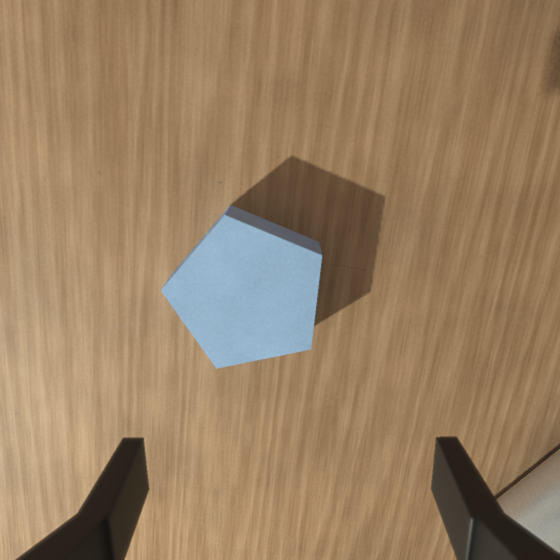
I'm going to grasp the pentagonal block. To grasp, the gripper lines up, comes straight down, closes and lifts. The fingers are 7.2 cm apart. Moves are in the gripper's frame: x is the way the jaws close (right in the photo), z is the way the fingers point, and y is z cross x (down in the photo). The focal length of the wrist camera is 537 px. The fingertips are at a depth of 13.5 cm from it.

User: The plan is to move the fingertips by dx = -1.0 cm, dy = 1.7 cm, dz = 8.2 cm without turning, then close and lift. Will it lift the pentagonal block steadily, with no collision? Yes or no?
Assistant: No

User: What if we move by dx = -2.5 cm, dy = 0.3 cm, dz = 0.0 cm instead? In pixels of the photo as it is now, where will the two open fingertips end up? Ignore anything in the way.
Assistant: [48, 473] and [331, 472]

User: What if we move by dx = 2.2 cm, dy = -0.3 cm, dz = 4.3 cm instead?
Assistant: [245, 369] and [467, 368]

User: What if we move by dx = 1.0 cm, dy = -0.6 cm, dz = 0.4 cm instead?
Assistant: [188, 434] and [471, 434]

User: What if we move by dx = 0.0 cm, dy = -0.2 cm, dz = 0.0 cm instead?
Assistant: [146, 457] and [433, 457]
